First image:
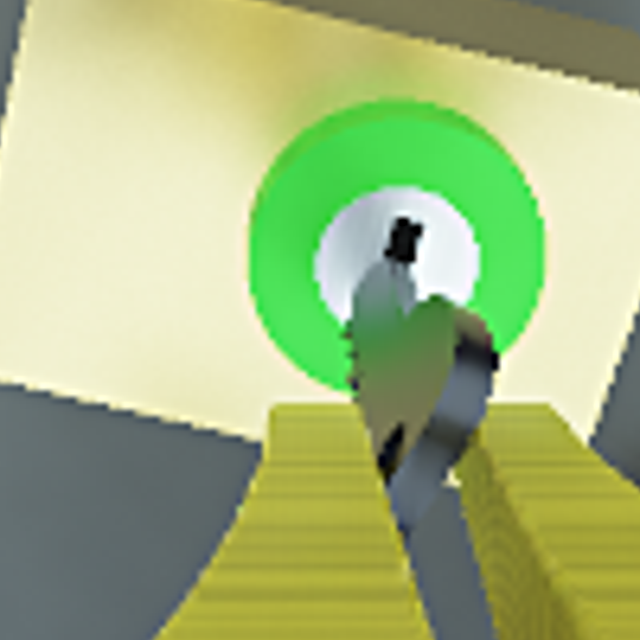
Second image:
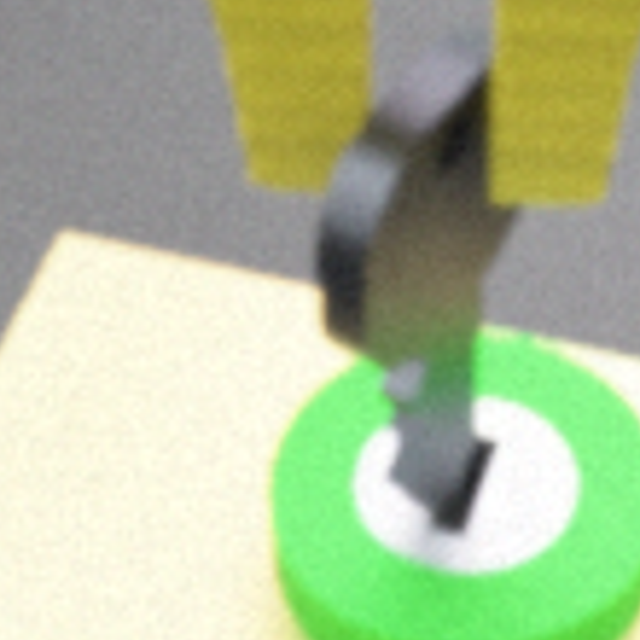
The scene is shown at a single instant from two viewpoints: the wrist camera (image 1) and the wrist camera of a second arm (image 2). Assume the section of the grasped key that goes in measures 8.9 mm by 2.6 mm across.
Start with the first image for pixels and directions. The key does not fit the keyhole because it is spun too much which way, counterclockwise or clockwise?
clockwise

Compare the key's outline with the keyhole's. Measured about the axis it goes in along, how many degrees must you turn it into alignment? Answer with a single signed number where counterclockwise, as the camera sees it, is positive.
+15 degrees

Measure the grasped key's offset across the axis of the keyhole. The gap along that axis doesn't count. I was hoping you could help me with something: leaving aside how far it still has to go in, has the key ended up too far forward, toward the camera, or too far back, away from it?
back

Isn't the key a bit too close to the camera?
No

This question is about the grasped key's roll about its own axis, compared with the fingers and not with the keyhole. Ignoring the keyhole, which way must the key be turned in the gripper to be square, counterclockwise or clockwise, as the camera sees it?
It must be turned counterclockwise in the gripper.

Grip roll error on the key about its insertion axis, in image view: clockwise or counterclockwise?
clockwise

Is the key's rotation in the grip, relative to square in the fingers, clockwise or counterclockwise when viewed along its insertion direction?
Clockwise

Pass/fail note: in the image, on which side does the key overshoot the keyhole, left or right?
Left
